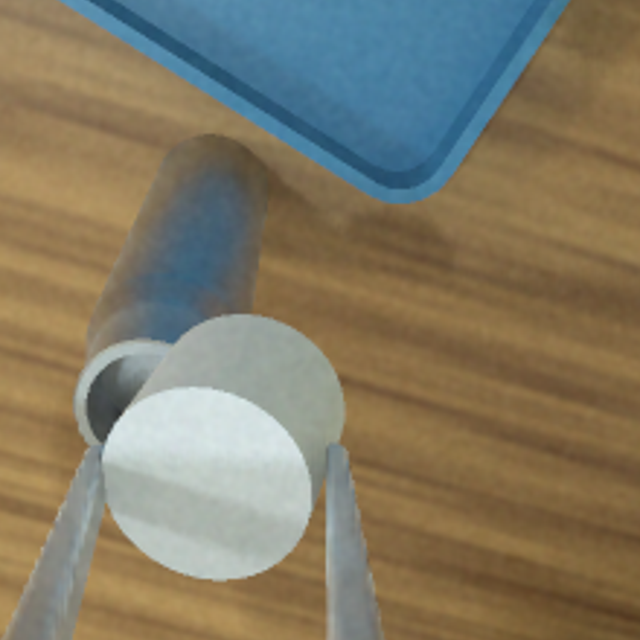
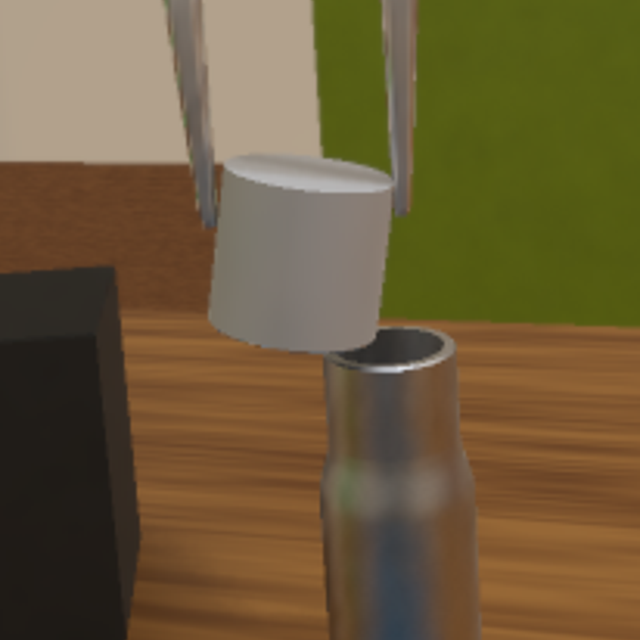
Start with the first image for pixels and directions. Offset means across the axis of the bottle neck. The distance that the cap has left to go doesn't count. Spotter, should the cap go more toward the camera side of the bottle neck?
No

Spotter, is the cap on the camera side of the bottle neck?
Yes

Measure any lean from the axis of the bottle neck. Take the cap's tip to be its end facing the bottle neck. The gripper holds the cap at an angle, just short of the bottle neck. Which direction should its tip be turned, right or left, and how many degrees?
Left, 9 degrees

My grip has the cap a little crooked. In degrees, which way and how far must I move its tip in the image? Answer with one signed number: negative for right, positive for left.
9°

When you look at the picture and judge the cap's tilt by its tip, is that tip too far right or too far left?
The tip is too far right.

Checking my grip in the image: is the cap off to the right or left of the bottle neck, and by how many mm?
Right, 11 mm

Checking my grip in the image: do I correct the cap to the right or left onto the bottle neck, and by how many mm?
Left, 11 mm

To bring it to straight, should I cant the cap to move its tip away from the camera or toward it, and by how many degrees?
Tip away from the camera, 3°
